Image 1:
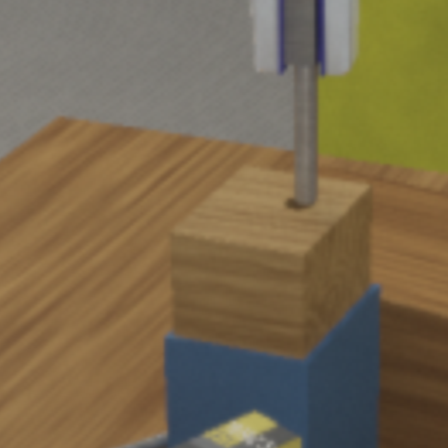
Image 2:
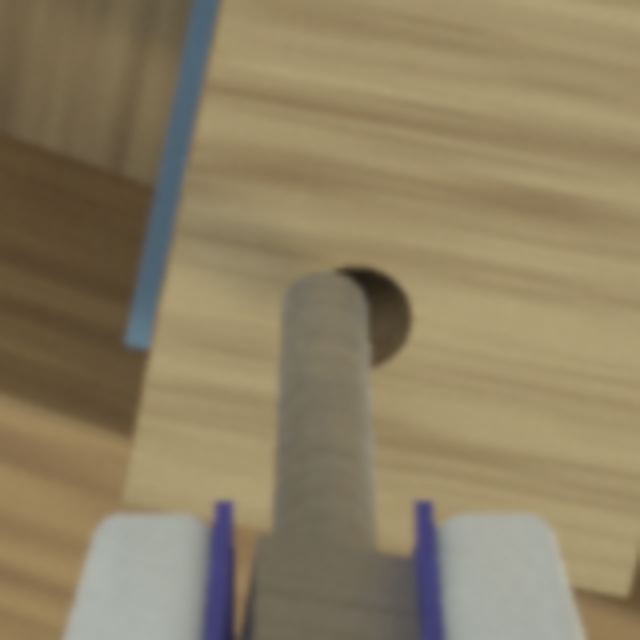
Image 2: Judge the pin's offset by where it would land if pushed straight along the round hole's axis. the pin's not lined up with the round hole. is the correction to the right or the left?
to the right

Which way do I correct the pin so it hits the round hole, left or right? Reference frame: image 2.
right

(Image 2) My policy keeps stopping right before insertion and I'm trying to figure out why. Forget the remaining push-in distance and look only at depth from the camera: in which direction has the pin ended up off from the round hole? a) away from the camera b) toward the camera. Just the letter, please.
b

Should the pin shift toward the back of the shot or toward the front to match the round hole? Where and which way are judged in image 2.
Toward the back
